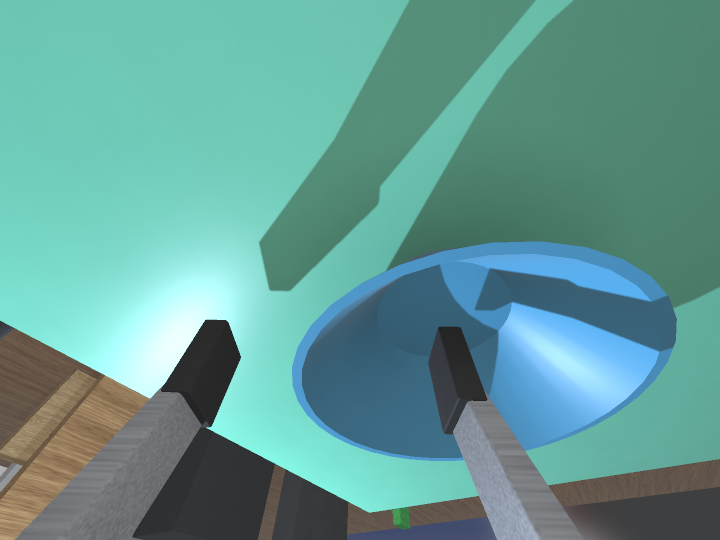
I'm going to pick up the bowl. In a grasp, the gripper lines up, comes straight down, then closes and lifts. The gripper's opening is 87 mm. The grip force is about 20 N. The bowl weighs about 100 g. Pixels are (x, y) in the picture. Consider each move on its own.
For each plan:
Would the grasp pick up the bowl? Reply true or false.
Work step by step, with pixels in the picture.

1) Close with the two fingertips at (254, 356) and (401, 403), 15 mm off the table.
Way in: a finger hits the bowl at (407, 457).
Answer: false

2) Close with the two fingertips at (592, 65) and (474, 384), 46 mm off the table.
Way in: clear.
Between the pads: nothing. They close 3 mm short of it.
Answer: false
